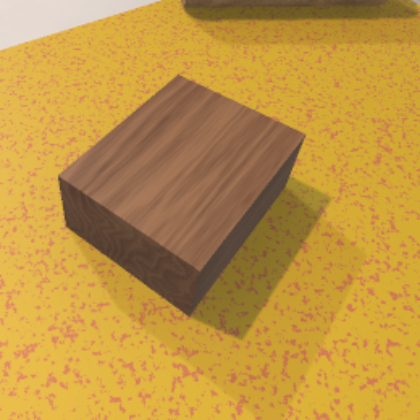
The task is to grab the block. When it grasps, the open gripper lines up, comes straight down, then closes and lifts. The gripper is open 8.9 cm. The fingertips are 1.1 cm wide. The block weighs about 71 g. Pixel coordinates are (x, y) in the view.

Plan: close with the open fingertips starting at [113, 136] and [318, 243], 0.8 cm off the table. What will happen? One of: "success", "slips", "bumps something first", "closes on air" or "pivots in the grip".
success
